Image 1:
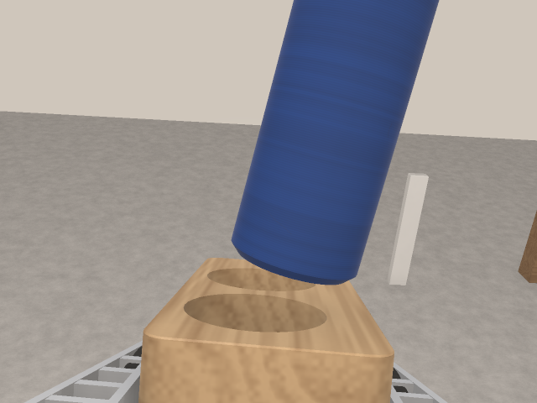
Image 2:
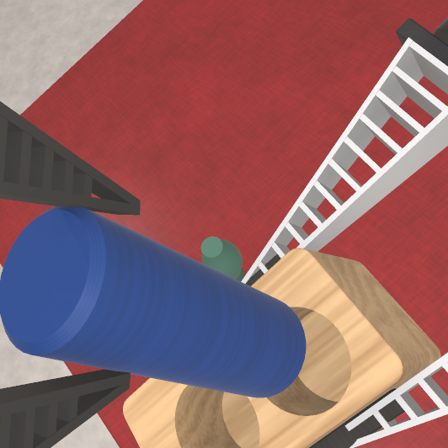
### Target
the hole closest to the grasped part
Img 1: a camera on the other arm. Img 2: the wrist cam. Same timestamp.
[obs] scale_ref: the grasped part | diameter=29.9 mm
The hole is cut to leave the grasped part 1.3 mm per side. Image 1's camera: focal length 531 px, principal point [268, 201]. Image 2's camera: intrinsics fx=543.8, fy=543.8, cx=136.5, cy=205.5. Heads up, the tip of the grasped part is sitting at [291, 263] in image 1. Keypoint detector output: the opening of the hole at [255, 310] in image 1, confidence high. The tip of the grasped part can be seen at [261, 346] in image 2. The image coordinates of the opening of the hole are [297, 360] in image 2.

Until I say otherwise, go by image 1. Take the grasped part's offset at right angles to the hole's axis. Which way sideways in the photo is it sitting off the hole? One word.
right
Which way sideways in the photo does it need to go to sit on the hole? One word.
left
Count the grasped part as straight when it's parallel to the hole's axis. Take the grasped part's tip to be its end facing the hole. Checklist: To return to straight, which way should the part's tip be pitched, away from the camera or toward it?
The tip should be pitched 5° toward the camera.
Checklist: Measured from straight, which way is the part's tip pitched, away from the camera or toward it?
The tip is pitched 5° away from the camera.
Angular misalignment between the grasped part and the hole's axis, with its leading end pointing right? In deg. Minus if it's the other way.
-11
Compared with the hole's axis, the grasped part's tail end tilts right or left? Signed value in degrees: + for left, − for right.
-11
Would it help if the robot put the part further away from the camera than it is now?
No
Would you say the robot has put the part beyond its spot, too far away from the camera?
Yes
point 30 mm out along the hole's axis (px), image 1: [265, 178]
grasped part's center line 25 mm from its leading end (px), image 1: [321, 158]
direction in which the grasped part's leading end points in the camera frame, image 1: [-0.26, 0.96, 0.14]
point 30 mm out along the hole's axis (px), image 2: [253, 367]
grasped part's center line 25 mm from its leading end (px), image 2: [217, 331]
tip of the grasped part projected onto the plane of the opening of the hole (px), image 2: [277, 344]
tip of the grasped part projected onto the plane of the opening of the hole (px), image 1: [287, 310]
